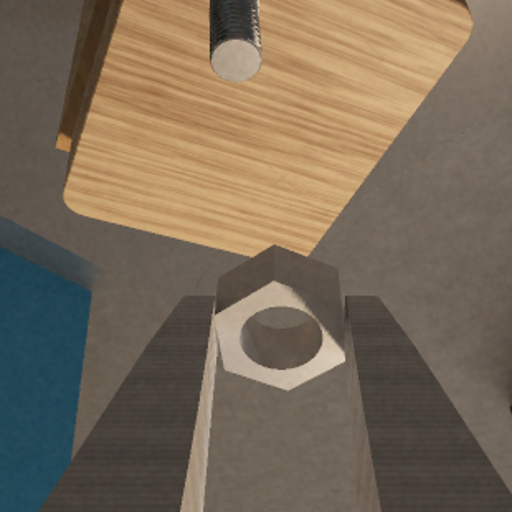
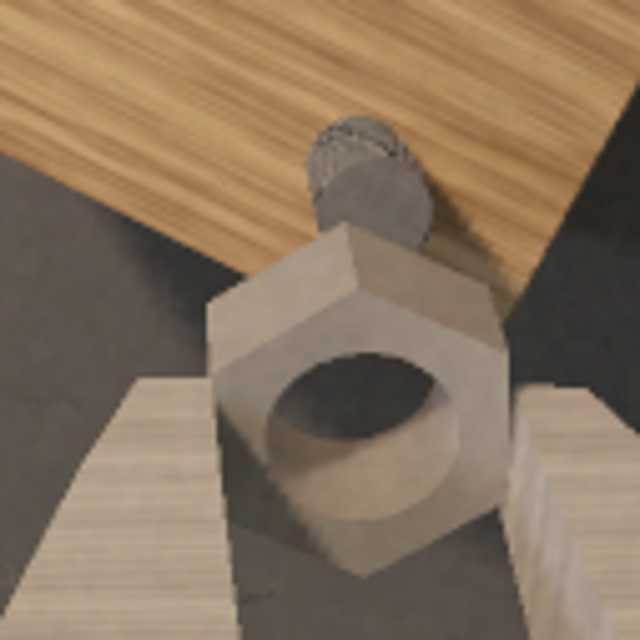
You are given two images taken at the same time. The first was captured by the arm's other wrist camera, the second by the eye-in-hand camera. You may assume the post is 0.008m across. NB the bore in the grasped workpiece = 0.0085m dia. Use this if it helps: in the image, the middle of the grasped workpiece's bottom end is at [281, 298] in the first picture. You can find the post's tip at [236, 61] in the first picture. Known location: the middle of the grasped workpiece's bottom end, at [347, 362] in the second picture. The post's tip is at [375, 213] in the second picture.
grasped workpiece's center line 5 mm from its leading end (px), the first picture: [281, 327]
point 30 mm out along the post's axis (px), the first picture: [242, 208]
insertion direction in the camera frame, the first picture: [-0.06, -0.79, 0.61]
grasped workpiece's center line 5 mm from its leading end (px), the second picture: [357, 417]
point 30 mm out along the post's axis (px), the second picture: [409, 305]
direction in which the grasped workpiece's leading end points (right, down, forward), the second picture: [0.00, -0.49, 0.87]
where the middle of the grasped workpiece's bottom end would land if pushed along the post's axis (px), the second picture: [316, 211]
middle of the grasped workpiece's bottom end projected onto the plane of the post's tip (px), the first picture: [262, 60]
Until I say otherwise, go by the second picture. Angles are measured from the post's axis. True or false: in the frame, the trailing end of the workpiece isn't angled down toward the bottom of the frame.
False
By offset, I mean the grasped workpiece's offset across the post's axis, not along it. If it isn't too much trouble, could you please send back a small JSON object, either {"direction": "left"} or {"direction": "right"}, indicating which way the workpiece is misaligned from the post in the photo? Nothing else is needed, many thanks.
{"direction": "left"}
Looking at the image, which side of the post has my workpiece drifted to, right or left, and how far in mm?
Left, 3.9 mm
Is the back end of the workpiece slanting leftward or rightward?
It slants rightward.
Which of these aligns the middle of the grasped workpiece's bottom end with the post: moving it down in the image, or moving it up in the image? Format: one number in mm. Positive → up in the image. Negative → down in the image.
-0.1
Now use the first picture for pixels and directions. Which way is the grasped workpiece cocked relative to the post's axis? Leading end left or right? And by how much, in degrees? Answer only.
right, 3°
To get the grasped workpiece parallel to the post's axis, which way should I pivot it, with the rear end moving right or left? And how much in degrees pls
right, 3°
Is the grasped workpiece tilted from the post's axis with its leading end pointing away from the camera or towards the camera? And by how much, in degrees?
away, 16°
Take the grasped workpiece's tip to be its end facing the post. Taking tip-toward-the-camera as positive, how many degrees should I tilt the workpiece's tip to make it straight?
16 degrees
